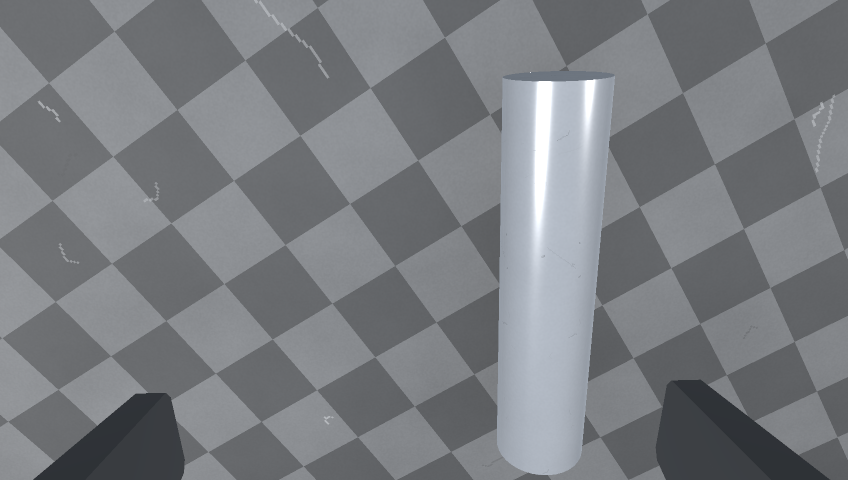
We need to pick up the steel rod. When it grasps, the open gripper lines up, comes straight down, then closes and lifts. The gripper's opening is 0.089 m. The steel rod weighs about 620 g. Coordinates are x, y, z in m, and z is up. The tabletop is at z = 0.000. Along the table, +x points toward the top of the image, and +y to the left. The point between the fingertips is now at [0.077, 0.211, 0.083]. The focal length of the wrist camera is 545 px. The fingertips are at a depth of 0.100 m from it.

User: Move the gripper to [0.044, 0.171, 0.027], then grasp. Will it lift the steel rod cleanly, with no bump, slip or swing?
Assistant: No.

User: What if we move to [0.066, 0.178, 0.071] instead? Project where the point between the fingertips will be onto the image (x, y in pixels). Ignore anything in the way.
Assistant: [574, 425]

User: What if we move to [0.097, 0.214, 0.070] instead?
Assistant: [400, 294]
